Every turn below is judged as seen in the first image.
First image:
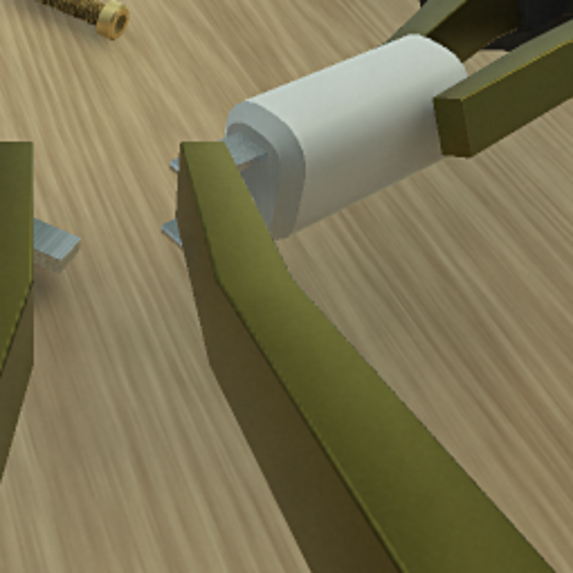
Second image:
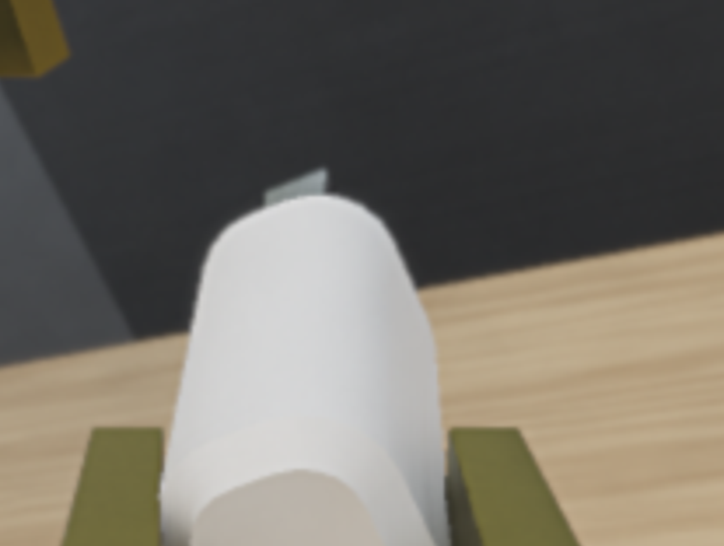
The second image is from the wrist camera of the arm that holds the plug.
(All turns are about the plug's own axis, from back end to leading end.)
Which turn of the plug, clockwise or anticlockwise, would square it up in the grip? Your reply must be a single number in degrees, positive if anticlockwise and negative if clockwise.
25.2
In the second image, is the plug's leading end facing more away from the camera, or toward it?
away
